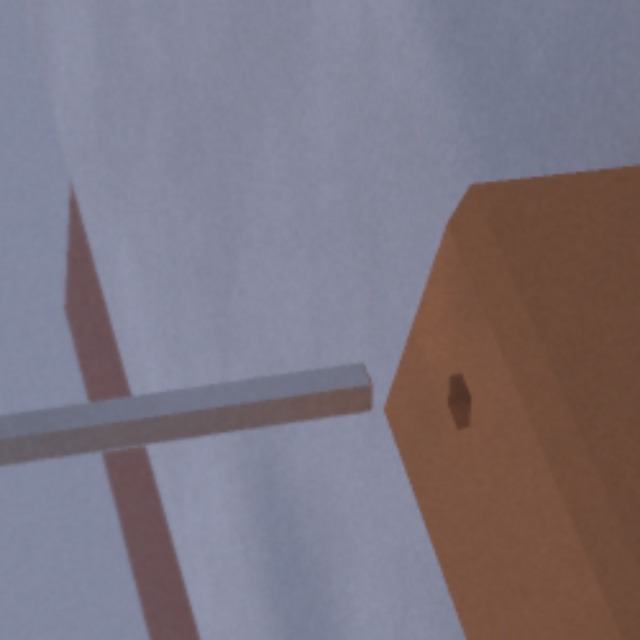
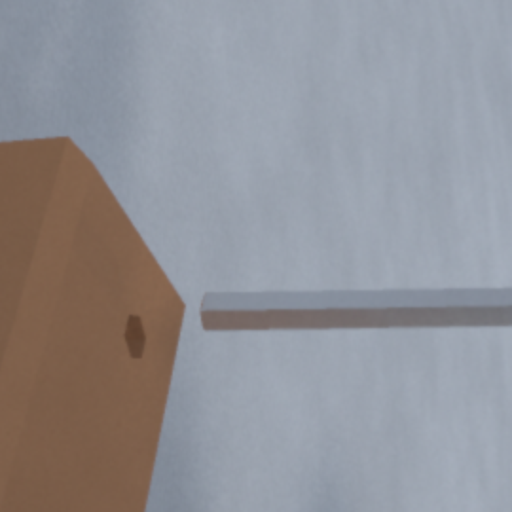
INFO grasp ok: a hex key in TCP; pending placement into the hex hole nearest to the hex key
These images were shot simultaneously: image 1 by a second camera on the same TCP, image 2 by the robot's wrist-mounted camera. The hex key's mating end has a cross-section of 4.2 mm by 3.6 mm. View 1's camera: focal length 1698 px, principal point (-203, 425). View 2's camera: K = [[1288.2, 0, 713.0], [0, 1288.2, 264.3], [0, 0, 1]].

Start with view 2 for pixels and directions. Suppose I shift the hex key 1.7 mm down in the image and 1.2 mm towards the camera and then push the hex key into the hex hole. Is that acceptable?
No. Tilt the hex key's back end 4° up in the image, pivoting on its leading end. Then make that move, and guide it straight in.
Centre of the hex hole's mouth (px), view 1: (459, 401)
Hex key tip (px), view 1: (363, 388)
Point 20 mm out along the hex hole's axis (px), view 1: (185, 431)
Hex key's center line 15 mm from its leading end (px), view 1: (164, 417)
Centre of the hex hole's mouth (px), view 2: (135, 336)
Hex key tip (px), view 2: (206, 312)
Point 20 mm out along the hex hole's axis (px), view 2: (348, 317)
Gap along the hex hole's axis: 6.4 mm
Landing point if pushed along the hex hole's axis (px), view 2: (139, 318)
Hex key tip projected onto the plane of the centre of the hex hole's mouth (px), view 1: (450, 378)
